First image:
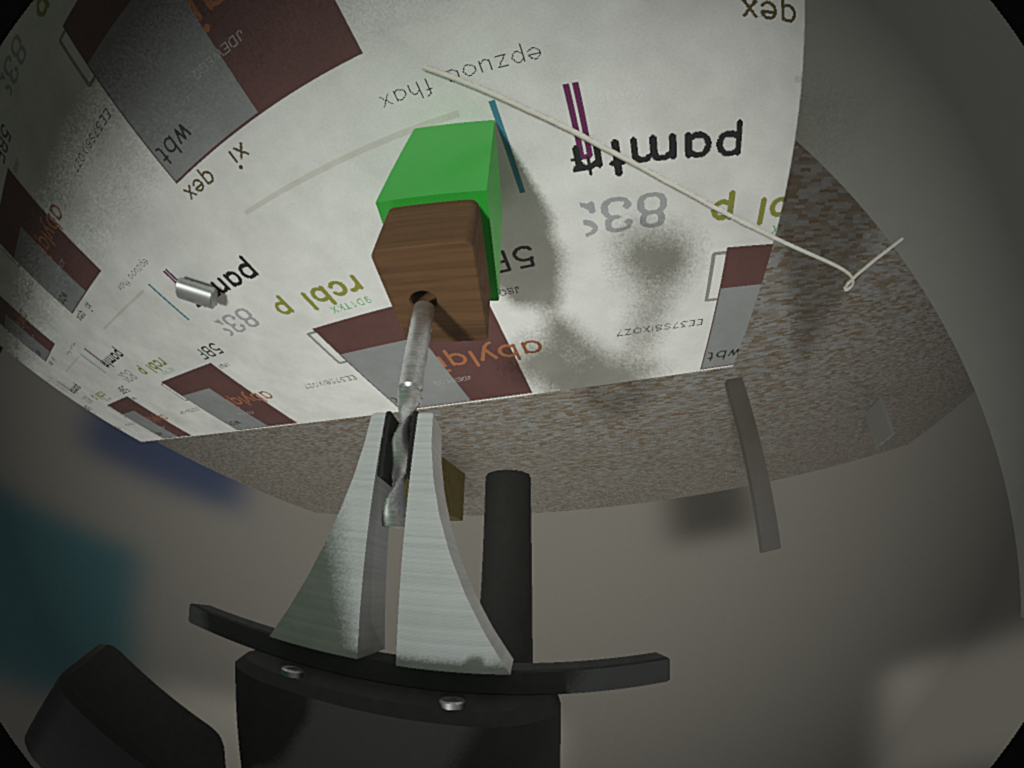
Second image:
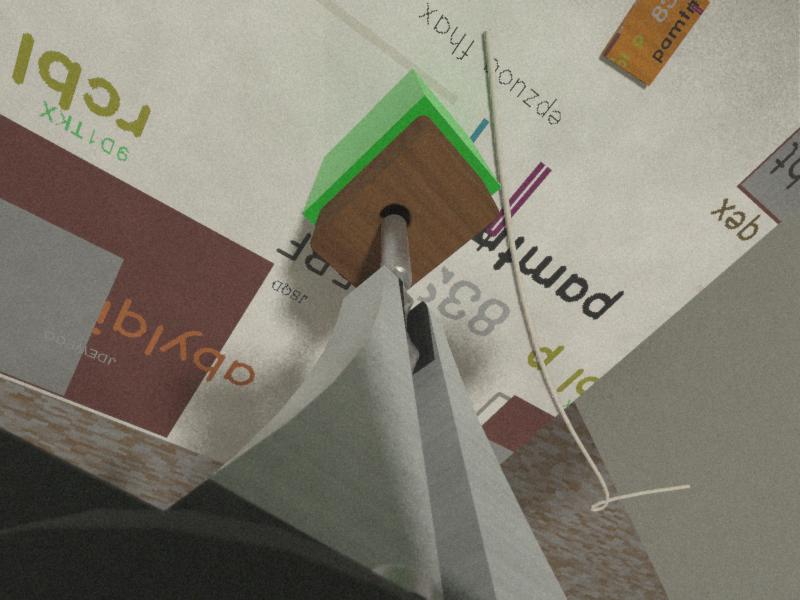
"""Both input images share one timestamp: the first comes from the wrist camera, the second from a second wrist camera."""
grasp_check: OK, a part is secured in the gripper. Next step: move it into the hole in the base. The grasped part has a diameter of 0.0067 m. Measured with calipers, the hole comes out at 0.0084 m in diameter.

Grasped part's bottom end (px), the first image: [424, 306]
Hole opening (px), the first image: [423, 300]
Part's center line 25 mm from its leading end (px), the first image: [413, 374]
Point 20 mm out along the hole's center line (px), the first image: [414, 352]
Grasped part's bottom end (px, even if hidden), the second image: [393, 225]
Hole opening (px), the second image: [394, 220]
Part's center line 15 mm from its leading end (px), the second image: [394, 250]
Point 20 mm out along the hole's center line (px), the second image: [396, 253]
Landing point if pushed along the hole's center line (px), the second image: [393, 222]
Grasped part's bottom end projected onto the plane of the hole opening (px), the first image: [425, 302]
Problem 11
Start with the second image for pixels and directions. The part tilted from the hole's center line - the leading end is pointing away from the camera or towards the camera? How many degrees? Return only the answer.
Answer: 0 deg
